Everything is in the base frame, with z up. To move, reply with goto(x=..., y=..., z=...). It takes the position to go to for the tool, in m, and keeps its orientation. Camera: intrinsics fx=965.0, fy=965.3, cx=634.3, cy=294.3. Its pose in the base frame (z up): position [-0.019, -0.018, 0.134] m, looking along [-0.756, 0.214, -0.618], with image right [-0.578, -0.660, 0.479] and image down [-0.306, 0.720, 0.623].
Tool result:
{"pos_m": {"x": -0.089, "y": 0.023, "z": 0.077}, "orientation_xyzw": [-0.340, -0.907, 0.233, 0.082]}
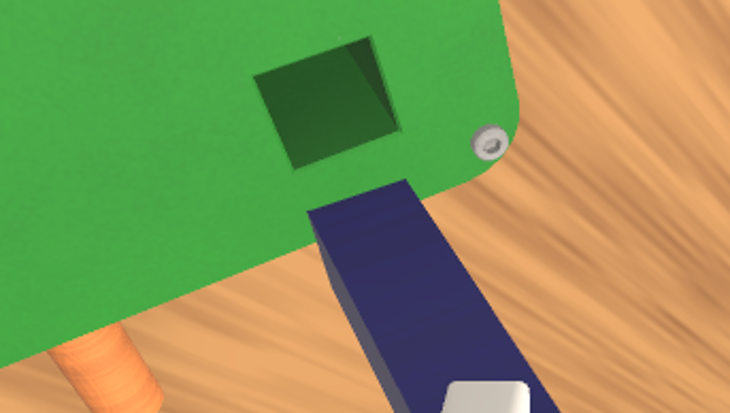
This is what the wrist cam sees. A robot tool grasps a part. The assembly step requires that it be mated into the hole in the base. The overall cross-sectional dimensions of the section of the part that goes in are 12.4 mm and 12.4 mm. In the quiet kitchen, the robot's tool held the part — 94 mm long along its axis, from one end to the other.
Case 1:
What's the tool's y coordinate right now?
0.023 m

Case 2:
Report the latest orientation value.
[-0.340, -0.907, 0.233, 0.082]

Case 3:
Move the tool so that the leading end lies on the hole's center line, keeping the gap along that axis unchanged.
goto(x=-0.080, y=0.014, z=0.077)
